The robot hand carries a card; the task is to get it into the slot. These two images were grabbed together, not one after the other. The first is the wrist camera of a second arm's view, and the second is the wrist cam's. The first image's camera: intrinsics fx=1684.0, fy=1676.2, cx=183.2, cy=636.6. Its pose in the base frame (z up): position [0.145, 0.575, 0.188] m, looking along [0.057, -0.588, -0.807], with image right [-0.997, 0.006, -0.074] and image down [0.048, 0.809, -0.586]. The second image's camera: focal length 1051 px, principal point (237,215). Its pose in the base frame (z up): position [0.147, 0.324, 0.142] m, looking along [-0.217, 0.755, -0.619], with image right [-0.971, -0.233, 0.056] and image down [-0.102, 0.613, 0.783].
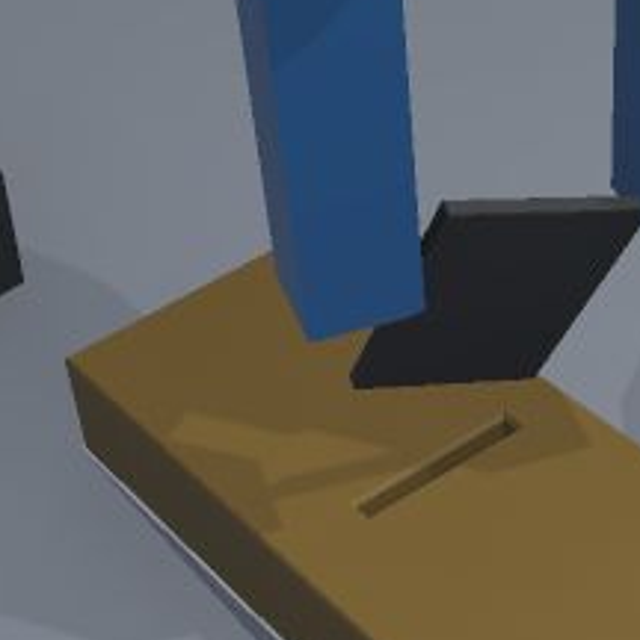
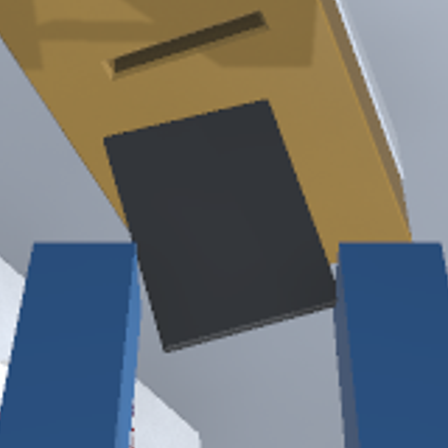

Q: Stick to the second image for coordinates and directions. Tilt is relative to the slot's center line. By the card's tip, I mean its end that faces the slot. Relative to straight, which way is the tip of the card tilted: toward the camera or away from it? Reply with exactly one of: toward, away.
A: toward
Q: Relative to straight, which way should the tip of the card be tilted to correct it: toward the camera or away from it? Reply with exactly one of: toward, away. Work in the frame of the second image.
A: away
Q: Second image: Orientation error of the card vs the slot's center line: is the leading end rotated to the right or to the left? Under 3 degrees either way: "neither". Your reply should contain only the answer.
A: left
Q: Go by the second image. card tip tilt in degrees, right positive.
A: -17
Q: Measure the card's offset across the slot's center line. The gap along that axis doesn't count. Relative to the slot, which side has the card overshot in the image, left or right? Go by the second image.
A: Right
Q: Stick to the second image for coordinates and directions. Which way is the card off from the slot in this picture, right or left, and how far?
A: Right, 0.7 mm
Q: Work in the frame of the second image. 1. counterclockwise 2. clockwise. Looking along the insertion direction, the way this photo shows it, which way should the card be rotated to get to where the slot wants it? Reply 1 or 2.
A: 1
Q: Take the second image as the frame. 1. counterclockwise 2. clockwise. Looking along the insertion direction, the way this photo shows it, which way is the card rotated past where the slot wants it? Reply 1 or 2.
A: 2
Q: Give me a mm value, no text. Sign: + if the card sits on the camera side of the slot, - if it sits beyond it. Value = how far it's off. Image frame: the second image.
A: -1.4
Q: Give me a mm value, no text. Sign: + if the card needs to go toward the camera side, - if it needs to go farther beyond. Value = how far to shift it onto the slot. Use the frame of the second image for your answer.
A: 1.4
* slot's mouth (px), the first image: (436,464)
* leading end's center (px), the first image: (442,378)
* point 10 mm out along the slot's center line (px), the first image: (434,406)
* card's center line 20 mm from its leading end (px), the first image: (505,275)
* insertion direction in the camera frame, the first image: [0.14, 0.66, 0.74]
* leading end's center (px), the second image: (186,120)
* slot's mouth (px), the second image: (183,46)
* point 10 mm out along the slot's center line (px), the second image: (182,87)
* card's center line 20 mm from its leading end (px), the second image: (227,245)
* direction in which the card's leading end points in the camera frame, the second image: [-0.29, -0.87, 0.40]
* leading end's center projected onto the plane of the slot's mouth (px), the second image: (188,53)
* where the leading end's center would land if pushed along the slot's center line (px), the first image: (445,470)
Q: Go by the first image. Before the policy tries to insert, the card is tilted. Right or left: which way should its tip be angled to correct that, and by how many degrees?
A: Right, 21 degrees
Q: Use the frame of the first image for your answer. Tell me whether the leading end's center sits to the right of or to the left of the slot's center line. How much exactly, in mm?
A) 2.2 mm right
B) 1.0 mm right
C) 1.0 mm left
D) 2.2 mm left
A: B
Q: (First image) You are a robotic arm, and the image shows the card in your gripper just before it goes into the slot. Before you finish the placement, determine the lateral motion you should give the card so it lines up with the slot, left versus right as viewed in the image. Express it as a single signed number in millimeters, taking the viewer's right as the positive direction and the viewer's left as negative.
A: -1.0 mm
